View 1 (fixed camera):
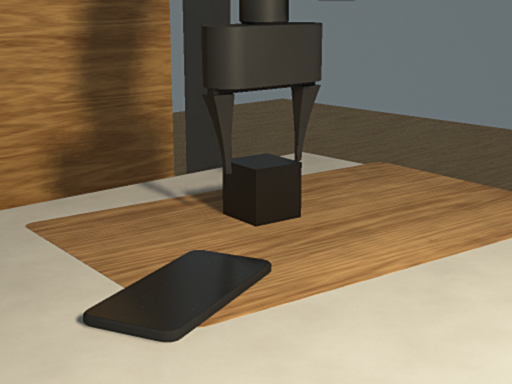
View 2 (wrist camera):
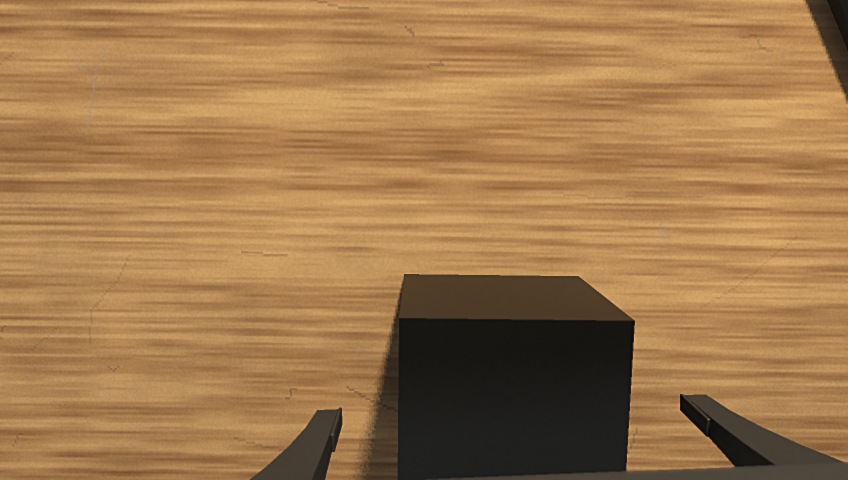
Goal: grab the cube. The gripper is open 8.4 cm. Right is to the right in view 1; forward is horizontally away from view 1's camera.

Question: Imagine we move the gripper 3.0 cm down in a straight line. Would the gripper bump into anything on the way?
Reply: No.
